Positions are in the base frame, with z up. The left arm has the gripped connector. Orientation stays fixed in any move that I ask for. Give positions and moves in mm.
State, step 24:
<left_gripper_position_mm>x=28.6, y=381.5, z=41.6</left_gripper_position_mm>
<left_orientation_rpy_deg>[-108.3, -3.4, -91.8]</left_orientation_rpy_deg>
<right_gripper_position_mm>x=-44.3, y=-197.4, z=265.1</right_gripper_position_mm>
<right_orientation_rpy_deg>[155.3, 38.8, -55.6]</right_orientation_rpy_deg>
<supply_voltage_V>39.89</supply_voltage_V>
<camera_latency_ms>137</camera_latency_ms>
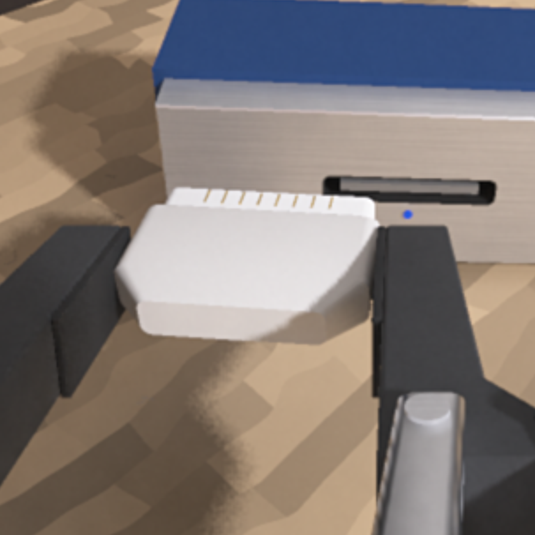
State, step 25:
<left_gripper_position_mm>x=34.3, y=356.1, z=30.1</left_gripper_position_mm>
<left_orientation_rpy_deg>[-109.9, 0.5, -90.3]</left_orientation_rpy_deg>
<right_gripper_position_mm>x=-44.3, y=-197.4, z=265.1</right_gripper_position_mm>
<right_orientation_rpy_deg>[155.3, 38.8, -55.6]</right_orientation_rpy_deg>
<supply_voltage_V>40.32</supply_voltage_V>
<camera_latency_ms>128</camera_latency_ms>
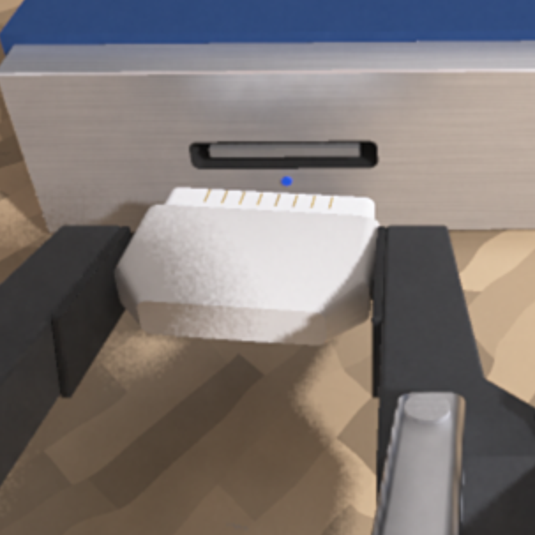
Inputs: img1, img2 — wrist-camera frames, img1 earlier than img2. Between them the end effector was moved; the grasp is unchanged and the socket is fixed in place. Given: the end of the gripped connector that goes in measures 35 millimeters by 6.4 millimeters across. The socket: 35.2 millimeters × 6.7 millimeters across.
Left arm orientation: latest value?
[-109.9, 0.5, -90.3]
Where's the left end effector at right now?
x=34.3, y=356.1, z=30.1
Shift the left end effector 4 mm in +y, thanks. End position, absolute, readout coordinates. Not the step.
x=34.3, y=360.1, z=30.1
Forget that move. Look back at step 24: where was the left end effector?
x=28.6, y=381.5, z=41.6
